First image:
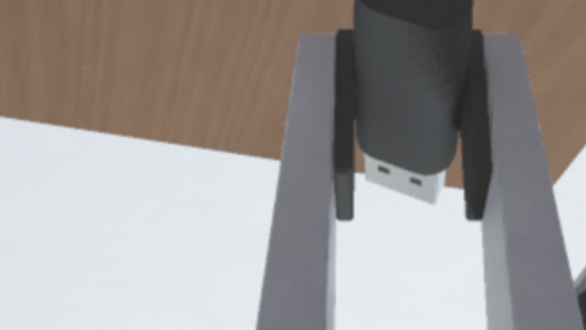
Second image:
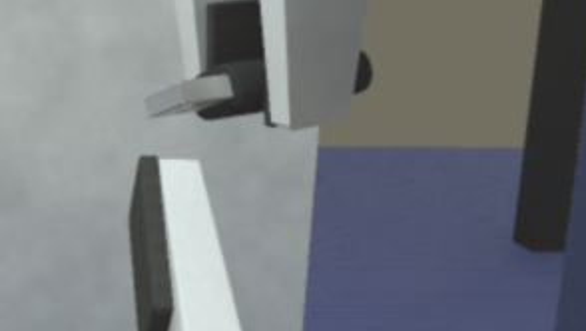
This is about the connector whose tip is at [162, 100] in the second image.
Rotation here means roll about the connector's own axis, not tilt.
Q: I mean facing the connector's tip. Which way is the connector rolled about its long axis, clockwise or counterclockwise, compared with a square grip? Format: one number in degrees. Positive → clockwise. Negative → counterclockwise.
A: -23
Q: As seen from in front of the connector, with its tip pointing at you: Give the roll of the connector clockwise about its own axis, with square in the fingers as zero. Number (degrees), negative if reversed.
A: -23
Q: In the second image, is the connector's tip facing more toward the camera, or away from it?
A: toward
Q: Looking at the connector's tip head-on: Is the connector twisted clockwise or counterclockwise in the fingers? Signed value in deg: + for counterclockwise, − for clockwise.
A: 23
